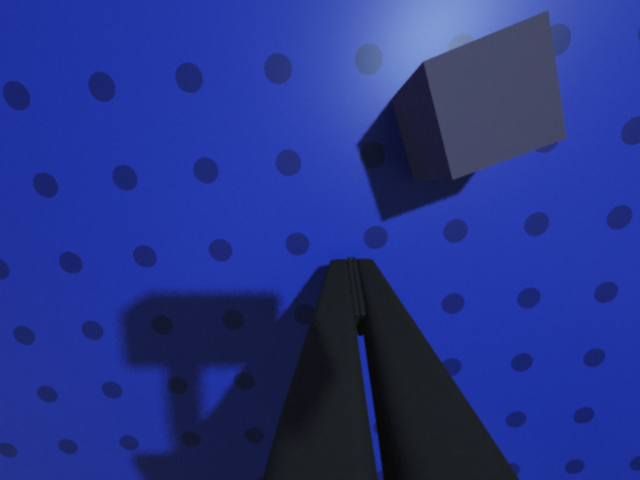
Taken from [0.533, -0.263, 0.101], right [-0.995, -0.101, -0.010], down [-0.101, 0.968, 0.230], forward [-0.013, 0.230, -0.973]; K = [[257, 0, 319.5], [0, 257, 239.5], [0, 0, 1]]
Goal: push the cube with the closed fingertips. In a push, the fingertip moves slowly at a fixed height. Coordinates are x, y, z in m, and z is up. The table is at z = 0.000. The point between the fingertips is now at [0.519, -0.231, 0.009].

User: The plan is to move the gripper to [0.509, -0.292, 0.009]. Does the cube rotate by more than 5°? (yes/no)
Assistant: yes

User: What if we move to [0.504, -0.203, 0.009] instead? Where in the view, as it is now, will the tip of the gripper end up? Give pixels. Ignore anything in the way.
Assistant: [379, 336]
